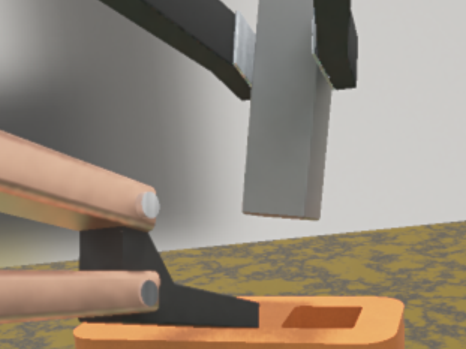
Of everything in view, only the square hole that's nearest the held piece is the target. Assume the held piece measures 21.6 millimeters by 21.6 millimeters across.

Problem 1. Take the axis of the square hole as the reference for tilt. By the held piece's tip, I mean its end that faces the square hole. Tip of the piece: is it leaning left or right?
Left.
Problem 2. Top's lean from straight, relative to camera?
11° away from the camera.
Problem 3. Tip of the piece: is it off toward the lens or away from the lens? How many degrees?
Toward the lens, 11°
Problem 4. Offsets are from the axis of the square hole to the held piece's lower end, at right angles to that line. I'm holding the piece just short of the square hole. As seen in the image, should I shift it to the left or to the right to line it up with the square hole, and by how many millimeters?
To the right, 11.6 mm
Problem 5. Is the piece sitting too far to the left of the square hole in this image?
Yes
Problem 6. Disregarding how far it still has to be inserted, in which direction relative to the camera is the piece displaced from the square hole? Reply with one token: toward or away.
away
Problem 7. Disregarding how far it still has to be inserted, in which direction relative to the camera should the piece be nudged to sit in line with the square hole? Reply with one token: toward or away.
toward
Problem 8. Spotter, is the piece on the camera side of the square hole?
No
